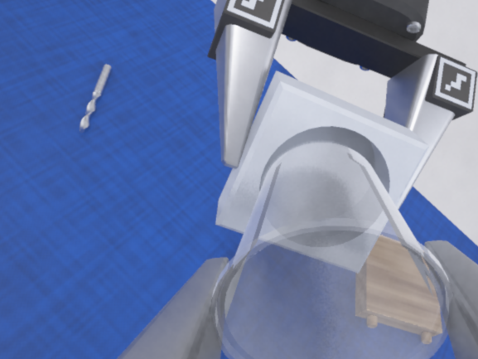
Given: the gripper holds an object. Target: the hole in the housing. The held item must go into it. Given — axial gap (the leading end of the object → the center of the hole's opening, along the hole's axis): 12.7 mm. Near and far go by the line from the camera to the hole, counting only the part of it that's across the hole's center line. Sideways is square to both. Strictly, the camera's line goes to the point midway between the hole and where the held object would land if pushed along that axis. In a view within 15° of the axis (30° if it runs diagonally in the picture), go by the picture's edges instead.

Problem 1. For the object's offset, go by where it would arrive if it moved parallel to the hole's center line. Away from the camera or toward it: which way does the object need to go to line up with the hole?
away
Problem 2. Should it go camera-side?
No.
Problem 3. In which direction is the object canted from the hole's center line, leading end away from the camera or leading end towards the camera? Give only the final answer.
Towards
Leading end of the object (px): x=320, y=192
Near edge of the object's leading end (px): x=300, y=145
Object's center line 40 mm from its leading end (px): x=331, y=311
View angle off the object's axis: 36°
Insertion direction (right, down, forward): [-0.11, -0.30, 0.95]
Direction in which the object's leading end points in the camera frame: [-0.01, -0.46, 0.89]
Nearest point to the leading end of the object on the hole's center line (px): x=333, y=208
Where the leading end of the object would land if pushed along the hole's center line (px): x=313, y=174
